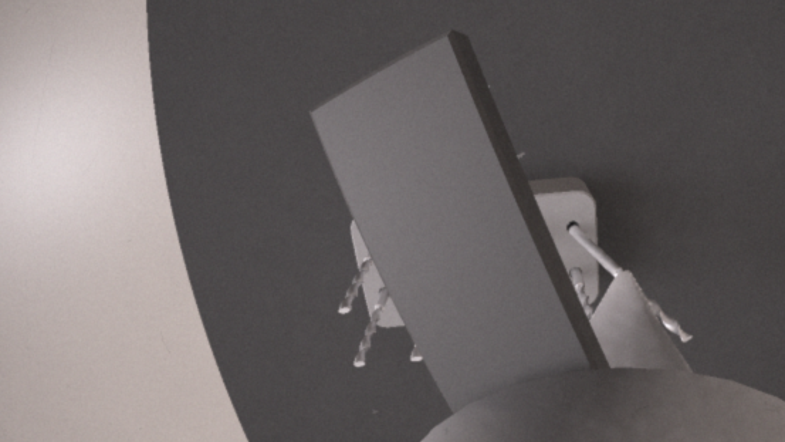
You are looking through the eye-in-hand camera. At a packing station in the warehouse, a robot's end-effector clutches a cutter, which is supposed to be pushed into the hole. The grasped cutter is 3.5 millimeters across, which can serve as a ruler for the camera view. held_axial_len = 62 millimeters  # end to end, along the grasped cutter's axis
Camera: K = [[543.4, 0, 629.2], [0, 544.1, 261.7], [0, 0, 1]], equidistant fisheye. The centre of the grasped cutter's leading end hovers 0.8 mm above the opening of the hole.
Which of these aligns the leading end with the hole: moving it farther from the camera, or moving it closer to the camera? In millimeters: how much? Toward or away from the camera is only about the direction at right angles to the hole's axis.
0 mm
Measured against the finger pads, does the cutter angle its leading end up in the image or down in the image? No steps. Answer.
Up
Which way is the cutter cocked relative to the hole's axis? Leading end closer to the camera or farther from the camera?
Closer
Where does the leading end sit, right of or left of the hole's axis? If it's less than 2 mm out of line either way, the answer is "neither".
neither
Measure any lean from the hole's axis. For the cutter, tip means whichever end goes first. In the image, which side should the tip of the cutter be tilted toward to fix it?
Right
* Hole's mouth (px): (573, 227)
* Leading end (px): (572, 229)
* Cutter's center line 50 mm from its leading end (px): (661, 314)
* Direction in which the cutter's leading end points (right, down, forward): [-0.59, -0.54, 0.60]
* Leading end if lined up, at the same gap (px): (573, 227)
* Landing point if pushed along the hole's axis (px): (572, 228)
